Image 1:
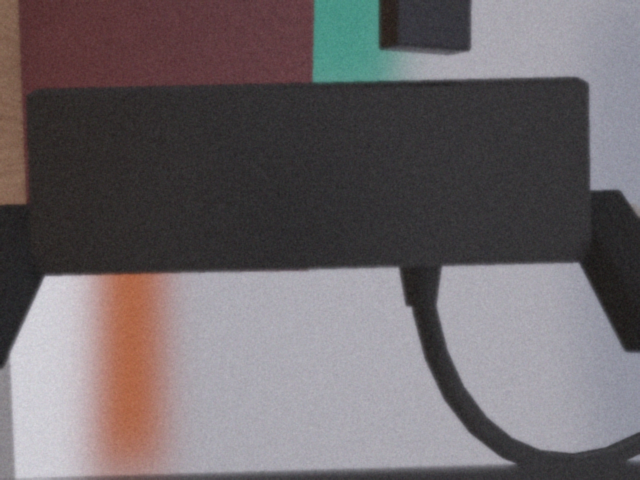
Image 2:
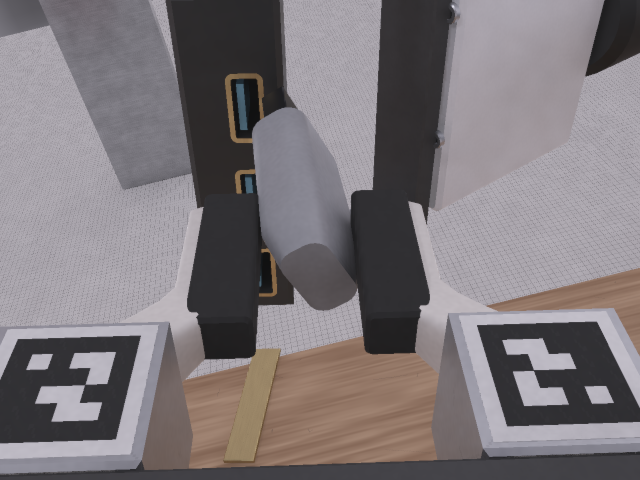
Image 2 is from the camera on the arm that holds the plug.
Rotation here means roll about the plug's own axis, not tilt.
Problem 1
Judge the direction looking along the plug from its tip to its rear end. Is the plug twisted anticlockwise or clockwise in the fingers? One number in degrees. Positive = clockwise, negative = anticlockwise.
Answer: 29

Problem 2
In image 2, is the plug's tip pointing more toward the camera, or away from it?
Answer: away
